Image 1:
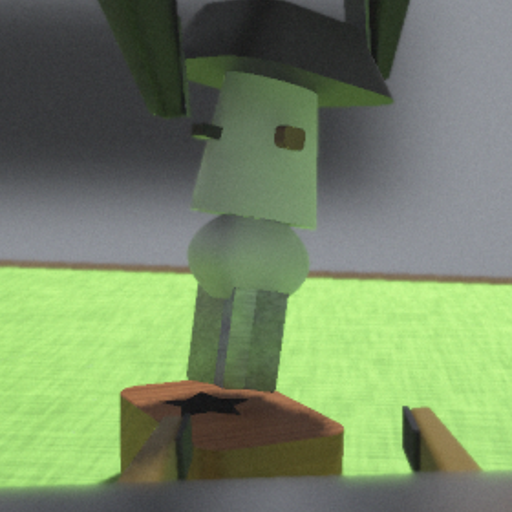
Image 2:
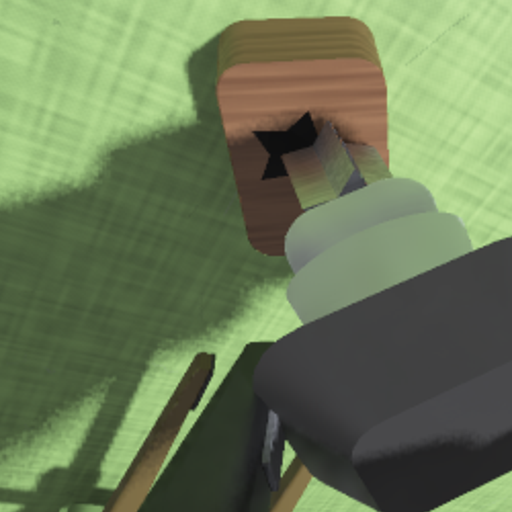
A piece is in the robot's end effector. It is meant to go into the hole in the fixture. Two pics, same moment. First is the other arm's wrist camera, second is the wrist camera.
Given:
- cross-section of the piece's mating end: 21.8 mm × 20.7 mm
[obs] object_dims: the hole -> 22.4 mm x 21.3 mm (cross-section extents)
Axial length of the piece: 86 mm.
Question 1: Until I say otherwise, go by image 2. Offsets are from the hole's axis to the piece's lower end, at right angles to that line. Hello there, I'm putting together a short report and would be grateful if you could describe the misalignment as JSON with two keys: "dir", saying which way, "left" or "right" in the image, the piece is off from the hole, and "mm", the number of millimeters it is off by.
{"dir": "right", "mm": 6.8}
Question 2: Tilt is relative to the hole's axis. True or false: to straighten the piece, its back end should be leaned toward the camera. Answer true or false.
false
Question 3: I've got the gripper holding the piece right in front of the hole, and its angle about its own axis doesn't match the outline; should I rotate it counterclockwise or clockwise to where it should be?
Rotate it 14° clockwise.
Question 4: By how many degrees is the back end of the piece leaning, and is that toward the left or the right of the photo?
10°, toward the right.
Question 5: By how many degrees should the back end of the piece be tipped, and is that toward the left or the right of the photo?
10°, toward the left.
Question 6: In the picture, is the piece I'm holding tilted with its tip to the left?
Yes
